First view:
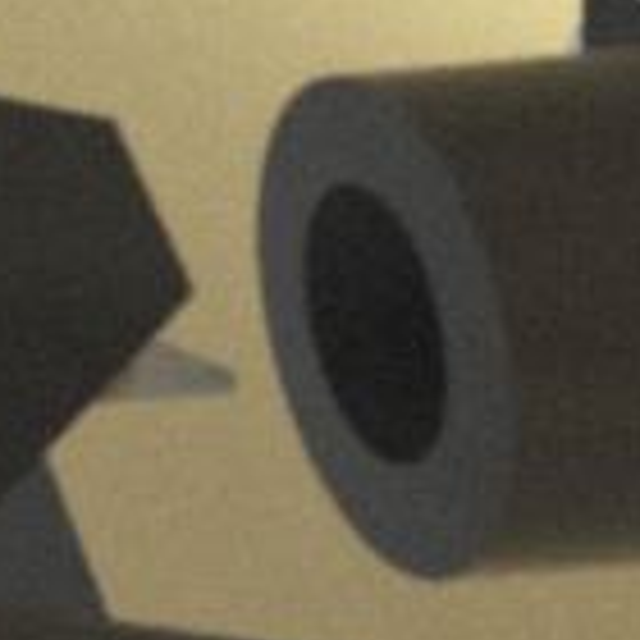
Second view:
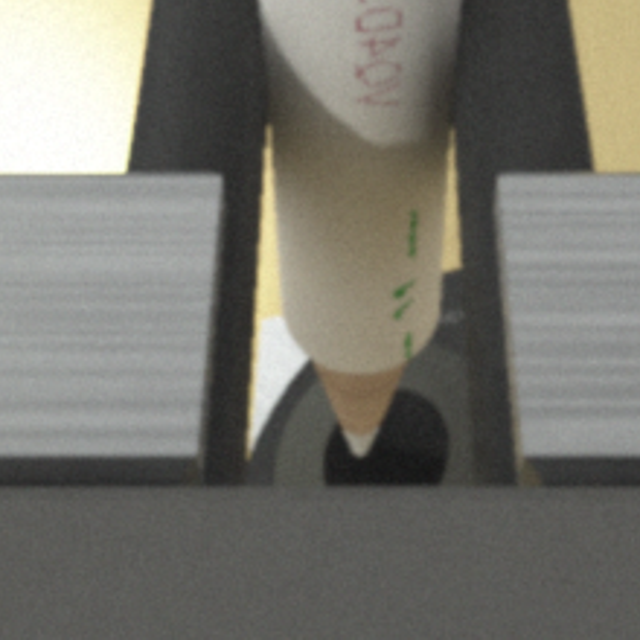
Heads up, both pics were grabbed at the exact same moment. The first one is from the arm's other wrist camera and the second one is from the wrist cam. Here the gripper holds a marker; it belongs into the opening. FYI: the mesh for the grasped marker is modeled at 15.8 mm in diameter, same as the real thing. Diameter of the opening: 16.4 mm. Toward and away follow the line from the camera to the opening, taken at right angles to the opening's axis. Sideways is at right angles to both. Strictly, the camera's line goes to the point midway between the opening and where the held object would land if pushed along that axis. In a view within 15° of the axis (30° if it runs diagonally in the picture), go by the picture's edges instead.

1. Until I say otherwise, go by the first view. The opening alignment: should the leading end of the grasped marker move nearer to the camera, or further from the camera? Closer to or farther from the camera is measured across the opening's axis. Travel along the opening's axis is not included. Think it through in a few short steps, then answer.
The first view: leading end at [227, 382], opening at [370, 322]
The second view: leading end at [360, 448], opening at [385, 454]
Let g be the gap along the axis, d the offset away from the first view's camera, and s the offset downward in the first view
s ≈ 2.7 mm
In the first view it looks 7.8 mm out along the axis: 0.91 g + 0.41 d = 7.8
In the second view it looks 2.4 mm out along the axis: 0.53 g + 0.8 d - 0.28 s = 2.4
Solving: g = 9.7 mm, d = -2.5 mm
So: further
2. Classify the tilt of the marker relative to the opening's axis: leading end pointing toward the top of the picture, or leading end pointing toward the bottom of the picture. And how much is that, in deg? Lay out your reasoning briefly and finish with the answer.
Leading end at [227, 382]
10 mm back along its center line: [72, 355]
If it were straight, that would be at [49, 396]
The difference has a component of 39.4 px toward the top of the picture
At about 18.13 px/mm, that's 39.4 / 18.13 = 2.2 mm
Its tail end leans asin(2.2 / 10) = 13° that way, so its leading end points toward the bottom of the picture
So: 13° down
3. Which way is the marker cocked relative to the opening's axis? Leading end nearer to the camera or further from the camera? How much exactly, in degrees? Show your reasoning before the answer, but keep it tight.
If it were straight, the marker would be seen about 69° from end-on
It's seen about 52° from end-on
Its tail end leans 69 - 52 = 17° nearer to the camera, so its leading end points further from the camera
So: 17° further
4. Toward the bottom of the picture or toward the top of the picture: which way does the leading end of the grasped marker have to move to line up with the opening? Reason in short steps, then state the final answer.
Leading end at [227, 382], opening at [370, 322]
Gap along the axis ≈ 9.7 mm
Pushed straight in, it lands at [401, 368]
Its miss has a component of 48.5 px toward the bottom of the picture
Scale that way ≈ 18.01 px/mm
Offset = 48.5 / 18.01 = 2.7 mm
So: up
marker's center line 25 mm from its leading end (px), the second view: [360, 331]
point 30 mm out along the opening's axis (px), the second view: [284, 333]
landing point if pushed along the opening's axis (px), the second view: [390, 483]
